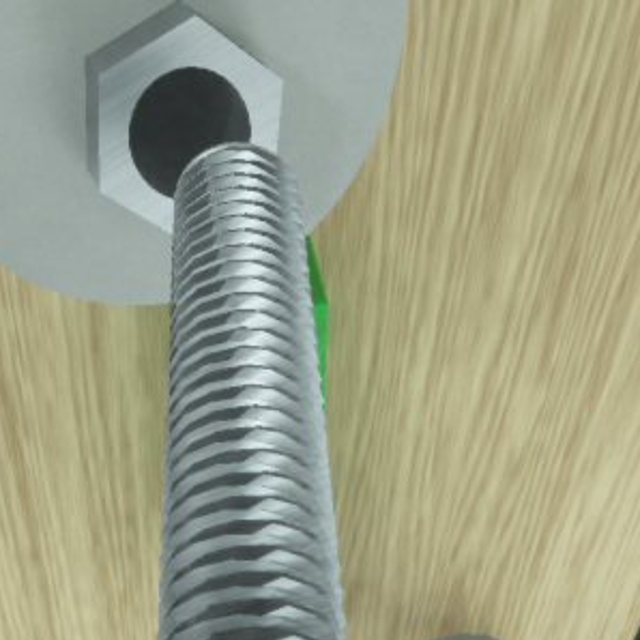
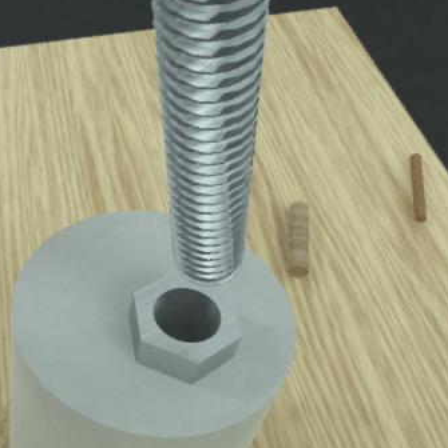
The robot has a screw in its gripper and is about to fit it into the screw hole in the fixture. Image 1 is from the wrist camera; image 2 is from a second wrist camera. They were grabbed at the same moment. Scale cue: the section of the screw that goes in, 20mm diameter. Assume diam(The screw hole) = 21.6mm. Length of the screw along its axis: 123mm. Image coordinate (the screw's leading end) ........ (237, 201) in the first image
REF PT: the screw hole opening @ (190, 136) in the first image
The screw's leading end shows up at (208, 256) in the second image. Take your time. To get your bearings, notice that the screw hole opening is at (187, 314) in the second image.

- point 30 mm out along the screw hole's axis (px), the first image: (241, 198)
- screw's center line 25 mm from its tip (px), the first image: (240, 299)
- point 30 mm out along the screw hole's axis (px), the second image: (208, 247)
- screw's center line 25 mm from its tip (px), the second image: (208, 206)
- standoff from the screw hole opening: 28 mm
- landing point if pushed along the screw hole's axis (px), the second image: (189, 317)
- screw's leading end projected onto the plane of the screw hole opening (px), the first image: (192, 145)
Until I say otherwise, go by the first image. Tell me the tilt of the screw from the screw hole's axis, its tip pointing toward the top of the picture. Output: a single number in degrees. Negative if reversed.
10
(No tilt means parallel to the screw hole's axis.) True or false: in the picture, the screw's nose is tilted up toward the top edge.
True
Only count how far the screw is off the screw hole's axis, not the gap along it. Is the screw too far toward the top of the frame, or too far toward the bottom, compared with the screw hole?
Too far toward the bottom
